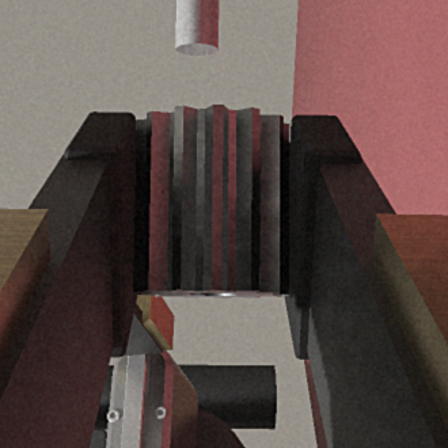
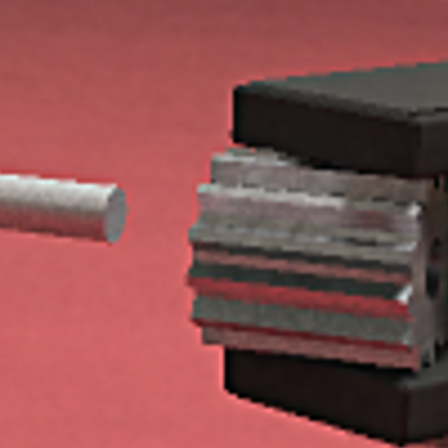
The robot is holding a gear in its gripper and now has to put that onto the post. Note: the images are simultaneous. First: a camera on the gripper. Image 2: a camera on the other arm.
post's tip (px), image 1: (197, 49)
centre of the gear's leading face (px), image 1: (213, 124)
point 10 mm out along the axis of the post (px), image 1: (195, 122)
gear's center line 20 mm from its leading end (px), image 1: (211, 275)
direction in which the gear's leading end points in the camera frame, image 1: [0.01, -0.99, 0.12]
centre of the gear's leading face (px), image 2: (219, 245)
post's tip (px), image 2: (115, 215)
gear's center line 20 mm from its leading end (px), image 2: (409, 267)
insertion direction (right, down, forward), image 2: [-0.90, -0.07, 0.43]
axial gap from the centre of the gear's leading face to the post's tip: 1.08 cm
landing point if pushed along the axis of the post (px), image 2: (123, 234)
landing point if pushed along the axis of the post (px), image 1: (214, 45)

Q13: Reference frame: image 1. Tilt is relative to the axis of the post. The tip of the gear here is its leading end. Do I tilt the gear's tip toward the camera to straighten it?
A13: Yes.

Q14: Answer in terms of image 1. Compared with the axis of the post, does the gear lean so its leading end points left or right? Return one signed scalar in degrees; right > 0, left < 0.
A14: -0.1

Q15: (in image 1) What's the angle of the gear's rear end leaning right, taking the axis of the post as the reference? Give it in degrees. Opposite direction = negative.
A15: +0.1
